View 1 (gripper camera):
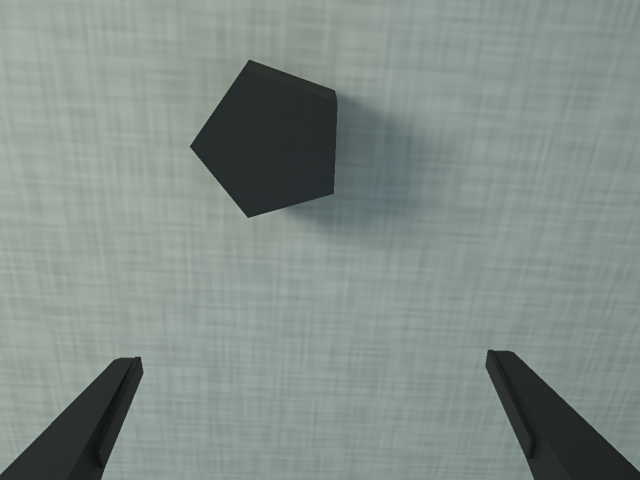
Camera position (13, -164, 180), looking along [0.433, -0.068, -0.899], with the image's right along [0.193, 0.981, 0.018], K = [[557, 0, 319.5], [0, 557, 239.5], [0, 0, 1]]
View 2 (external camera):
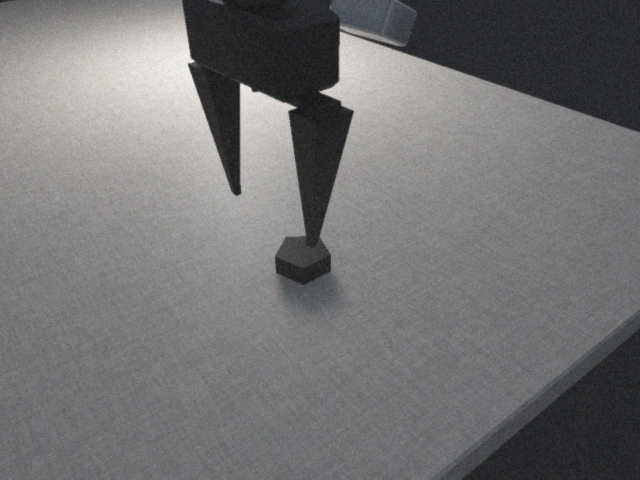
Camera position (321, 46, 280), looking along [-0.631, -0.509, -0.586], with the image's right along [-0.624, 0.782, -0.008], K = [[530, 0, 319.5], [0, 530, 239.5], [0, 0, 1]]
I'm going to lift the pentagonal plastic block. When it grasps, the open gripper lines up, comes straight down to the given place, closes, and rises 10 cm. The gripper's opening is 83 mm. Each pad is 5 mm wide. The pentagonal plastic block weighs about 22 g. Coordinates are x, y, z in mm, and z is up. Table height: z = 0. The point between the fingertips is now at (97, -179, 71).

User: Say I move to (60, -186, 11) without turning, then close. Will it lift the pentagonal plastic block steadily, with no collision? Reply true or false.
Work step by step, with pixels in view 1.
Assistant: Open fingertips: (135, 151) and (402, 148)
Their height above the table: 11 mm
Way in: clear.
The fingers overlap it by 6 mm from their tips.
Width at the pads: 42 mm
Once gripped, the pads press on it about 20° from head-on.
Weight: about 22 g
Center of mass: (272, 140), 3 mm horizontally from the middle of where it's gripped
The pads can hold that.
Answer: true

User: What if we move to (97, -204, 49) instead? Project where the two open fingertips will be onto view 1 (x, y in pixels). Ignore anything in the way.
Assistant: (79, 327) and (375, 322)

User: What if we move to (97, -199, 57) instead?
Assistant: (86, 341) and (397, 335)
